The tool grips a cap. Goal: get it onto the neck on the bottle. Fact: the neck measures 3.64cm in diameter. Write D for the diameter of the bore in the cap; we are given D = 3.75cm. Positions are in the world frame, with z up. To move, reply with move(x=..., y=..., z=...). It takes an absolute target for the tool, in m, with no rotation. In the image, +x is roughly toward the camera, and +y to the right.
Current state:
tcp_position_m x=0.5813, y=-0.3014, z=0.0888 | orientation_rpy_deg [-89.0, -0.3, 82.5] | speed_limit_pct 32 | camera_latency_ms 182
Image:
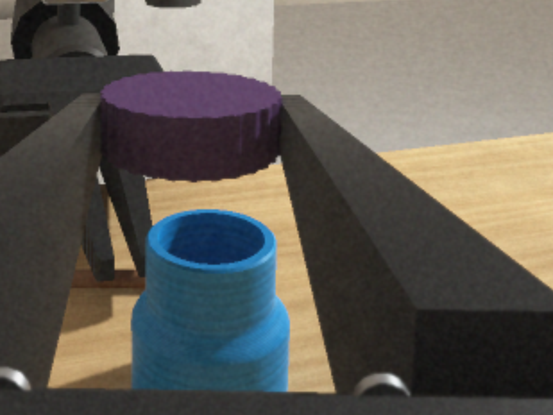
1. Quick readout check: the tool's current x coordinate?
0.5813
